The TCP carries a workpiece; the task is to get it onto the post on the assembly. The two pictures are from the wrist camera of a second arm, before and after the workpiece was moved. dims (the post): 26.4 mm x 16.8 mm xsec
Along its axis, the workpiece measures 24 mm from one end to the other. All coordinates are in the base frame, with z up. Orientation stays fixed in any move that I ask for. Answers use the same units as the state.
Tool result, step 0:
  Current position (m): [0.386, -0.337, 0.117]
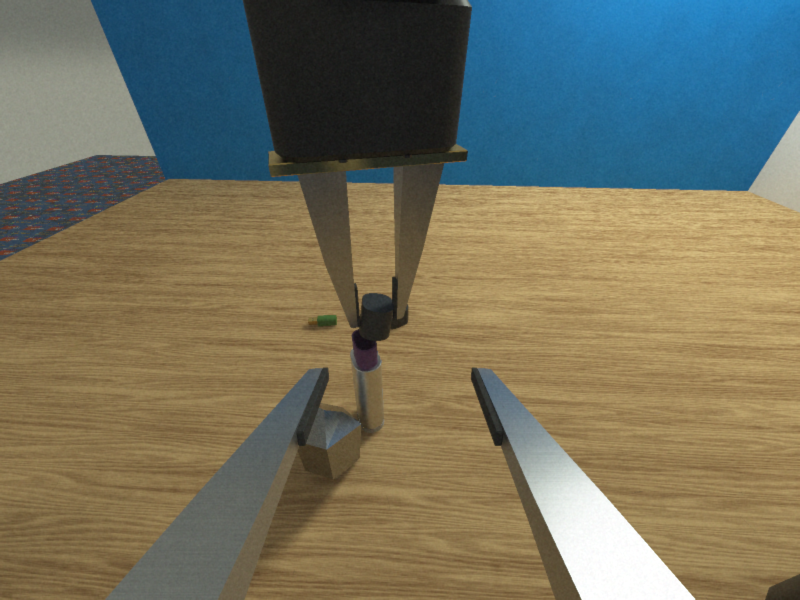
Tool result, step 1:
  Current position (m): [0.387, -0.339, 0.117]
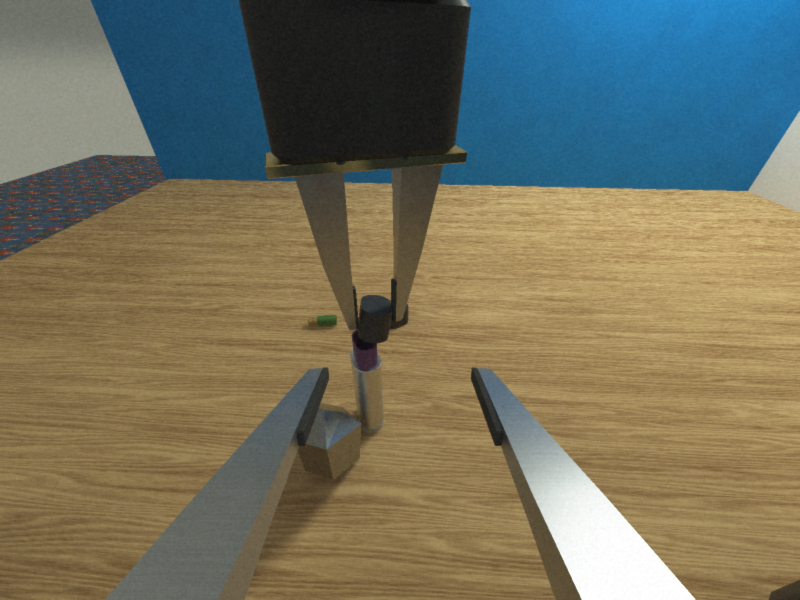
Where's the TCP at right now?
[0.387, -0.339, 0.117]

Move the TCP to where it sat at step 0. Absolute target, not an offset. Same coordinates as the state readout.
[0.386, -0.337, 0.117]
